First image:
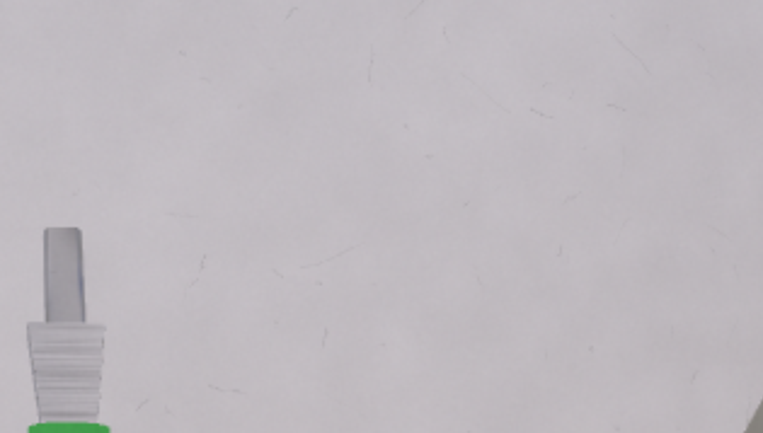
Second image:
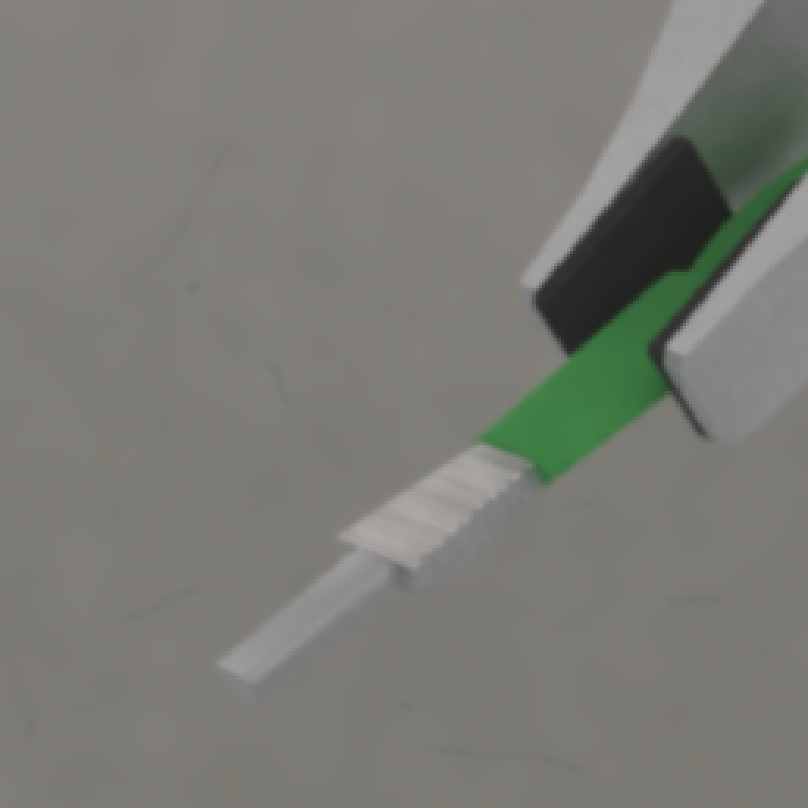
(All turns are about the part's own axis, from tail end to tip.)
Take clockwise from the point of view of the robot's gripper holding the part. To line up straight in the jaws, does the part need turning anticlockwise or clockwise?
anticlockwise
